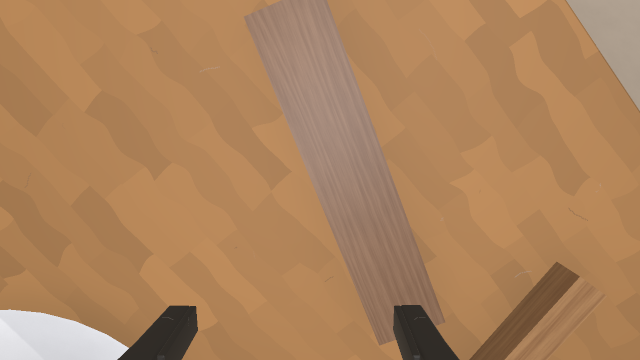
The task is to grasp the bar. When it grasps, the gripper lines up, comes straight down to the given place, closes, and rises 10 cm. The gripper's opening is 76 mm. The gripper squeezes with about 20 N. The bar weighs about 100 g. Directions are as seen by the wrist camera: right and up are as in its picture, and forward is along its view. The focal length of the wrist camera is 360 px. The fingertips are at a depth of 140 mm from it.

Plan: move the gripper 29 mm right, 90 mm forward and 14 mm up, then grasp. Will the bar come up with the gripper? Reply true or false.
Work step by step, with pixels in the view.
Open fingertips: (290, 241) and (410, 241)
Their height above the table: 5 mm
Way in: a finger hits the bar at (416, 243).
Answer: false

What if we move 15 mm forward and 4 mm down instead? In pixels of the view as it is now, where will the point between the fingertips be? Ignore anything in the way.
(297, 313)

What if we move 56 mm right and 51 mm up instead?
(440, 186)

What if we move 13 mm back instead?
(292, 332)

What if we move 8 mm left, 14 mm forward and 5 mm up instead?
(279, 292)

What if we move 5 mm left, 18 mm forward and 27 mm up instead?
(286, 239)
